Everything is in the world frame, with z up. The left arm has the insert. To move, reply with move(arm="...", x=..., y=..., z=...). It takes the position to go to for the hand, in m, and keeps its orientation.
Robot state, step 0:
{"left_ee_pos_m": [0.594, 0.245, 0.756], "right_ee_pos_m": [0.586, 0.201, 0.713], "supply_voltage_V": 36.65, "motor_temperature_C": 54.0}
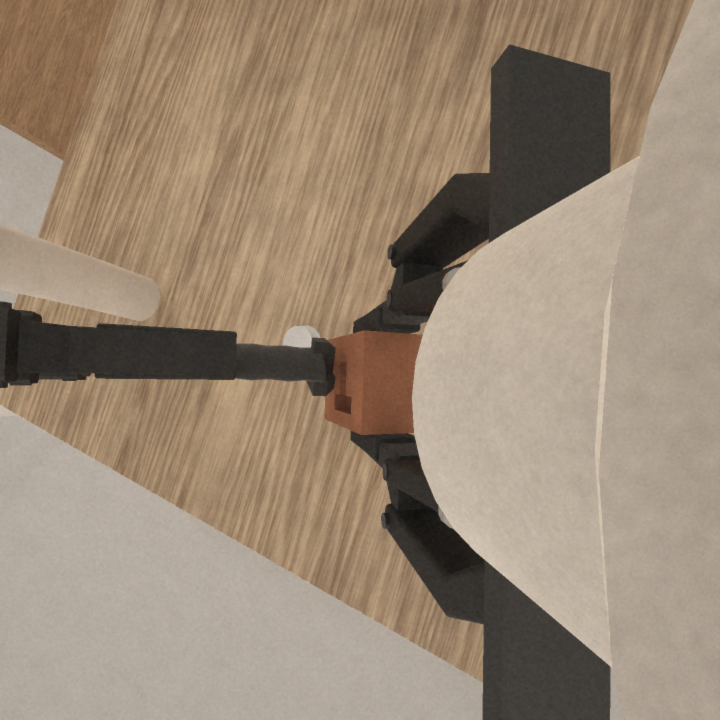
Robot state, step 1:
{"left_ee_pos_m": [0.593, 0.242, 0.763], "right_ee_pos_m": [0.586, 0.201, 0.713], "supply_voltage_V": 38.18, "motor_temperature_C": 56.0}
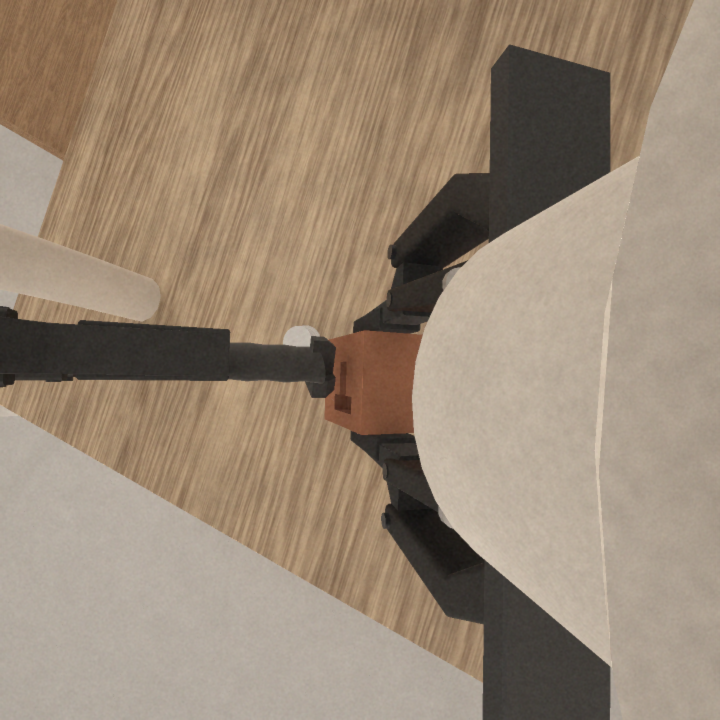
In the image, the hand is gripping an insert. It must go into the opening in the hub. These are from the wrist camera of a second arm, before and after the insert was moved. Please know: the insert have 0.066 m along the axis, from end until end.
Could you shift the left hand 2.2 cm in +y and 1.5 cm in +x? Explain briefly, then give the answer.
Now at [0.593, 0.242, 0.763]
Move by [0.015, 0.022, 0.000]
x: 0.593 + 0.015 = 0.608
y: 0.242 + 0.022 = 0.264
z: 0.763 + 0.000 = 0.763
Answer: move(arm="left", x=0.608, y=0.264, z=0.763)

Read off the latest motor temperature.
56.0 C
